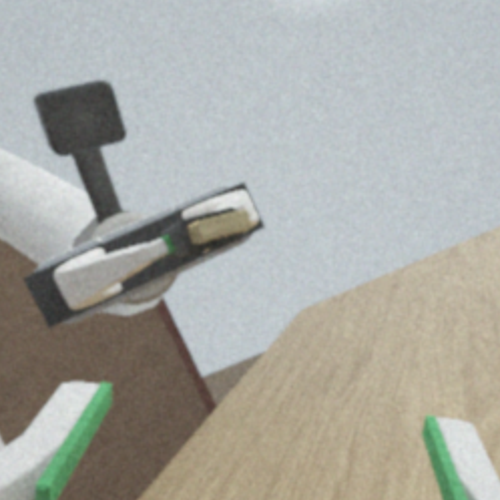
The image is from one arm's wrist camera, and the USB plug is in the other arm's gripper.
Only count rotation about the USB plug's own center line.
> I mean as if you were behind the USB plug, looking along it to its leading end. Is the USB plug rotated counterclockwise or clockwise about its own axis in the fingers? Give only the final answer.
Counterclockwise
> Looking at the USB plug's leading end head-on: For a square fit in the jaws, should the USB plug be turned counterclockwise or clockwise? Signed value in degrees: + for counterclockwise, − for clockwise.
+9
